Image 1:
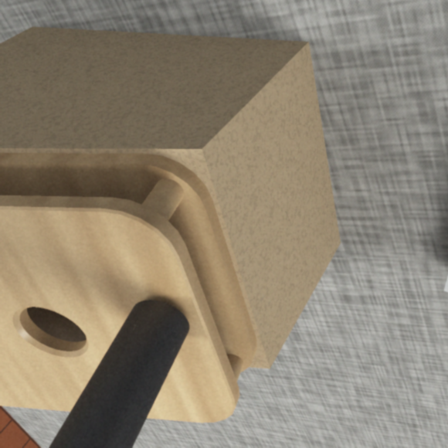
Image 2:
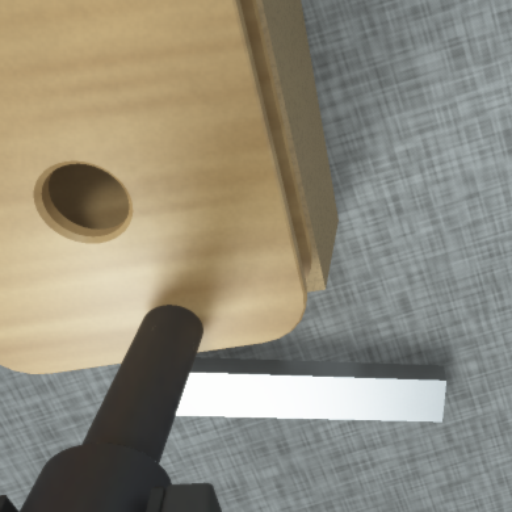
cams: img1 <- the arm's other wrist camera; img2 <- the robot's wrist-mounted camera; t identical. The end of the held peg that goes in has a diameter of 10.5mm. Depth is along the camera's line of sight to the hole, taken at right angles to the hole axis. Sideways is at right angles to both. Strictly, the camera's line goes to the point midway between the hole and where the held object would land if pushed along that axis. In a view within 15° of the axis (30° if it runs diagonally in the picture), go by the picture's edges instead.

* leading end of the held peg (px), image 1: [160, 320]
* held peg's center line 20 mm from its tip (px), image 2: [137, 415]
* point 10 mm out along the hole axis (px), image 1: [20, 375]

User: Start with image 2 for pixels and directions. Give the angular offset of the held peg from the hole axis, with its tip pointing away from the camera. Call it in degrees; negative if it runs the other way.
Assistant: 0
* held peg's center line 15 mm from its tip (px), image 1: [121, 392]

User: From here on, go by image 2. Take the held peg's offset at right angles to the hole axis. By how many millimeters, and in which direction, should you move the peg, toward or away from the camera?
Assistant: 14.8 mm toward the camera

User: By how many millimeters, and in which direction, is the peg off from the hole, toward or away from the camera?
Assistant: 14.8 mm away from the camera
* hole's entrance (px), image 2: [83, 203]
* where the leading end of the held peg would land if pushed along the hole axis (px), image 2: [174, 324]
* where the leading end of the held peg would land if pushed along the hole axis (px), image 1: [163, 315]
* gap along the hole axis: 1.2 mm
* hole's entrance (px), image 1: [50, 333]
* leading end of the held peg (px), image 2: [172, 328]
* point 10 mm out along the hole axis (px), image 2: [56, 235]
